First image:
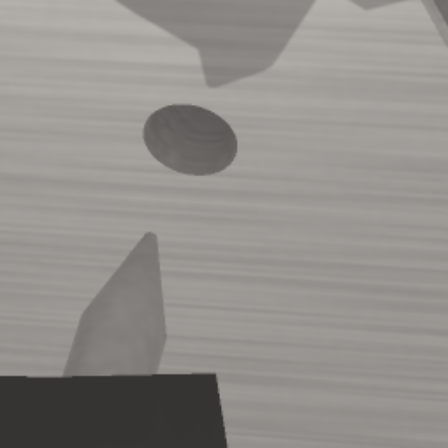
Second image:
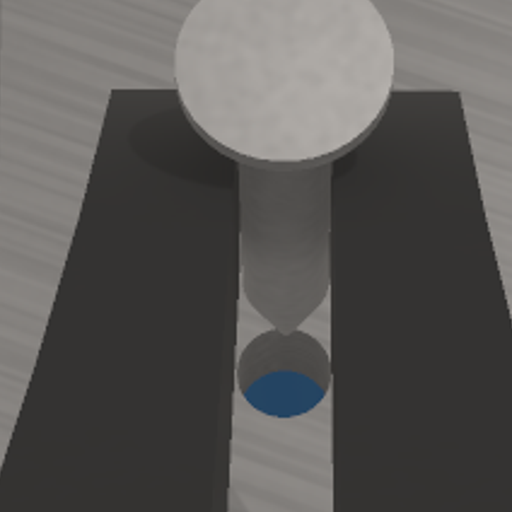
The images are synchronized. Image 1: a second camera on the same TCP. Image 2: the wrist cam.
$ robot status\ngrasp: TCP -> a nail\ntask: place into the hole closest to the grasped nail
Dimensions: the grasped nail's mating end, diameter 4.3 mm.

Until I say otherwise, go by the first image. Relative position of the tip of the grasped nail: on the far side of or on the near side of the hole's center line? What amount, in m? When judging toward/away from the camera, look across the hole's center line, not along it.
0.000 m
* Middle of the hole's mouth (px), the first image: (190, 140)
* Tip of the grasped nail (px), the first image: (150, 236)
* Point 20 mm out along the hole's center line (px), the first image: (106, 428)
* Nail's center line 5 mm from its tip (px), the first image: (129, 308)
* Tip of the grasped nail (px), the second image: (286, 329)
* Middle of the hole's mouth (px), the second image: (284, 372)
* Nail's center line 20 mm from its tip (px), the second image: (285, 164)
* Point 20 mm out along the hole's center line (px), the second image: (282, 220)
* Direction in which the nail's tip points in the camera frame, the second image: [-0.01, 0.51, 0.86]
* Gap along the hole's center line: 0.008 m
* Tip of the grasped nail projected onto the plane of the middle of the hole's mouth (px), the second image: (286, 385)
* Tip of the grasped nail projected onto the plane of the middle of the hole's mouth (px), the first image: (182, 131)
